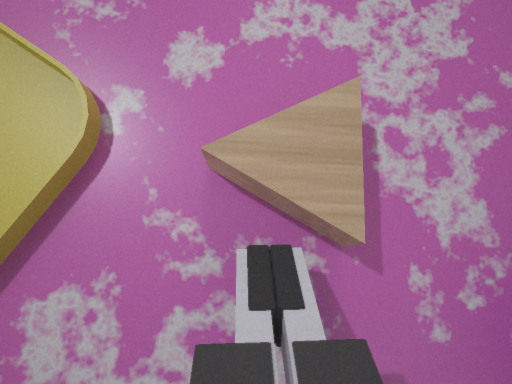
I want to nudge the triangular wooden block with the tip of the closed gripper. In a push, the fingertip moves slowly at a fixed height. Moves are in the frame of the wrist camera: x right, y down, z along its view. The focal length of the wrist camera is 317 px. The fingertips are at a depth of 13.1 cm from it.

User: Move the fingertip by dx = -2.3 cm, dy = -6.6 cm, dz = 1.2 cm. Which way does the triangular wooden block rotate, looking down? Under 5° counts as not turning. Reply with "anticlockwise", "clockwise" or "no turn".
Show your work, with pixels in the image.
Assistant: The push goes from (268, 263) to (217, 111).
In the image, it goes mostly up.
The center of mass is at (302, 163).
The push's line passes left of the center of mass.
Pushing up, left of the center of mass, turns it clockwise.
Answer: clockwise

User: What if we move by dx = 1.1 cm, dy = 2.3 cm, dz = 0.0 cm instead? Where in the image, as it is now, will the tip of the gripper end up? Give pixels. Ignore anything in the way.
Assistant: (295, 319)
